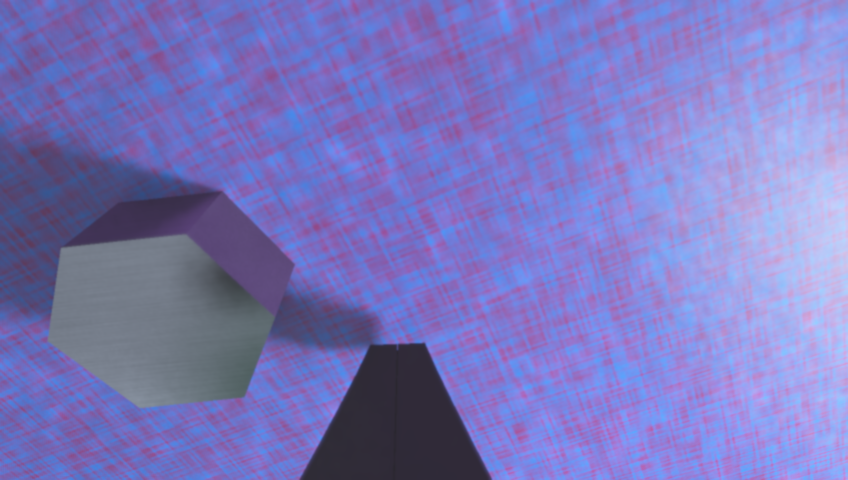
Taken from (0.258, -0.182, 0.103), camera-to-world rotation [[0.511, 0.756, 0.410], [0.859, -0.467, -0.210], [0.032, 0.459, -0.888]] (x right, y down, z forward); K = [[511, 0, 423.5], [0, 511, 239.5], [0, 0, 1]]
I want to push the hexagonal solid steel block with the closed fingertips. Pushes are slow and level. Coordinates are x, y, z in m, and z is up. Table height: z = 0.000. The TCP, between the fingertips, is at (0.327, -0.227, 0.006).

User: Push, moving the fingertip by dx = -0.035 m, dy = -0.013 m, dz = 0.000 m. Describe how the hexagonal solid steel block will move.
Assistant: It slides, and turns counterclockwise by about 25° (seen from above).
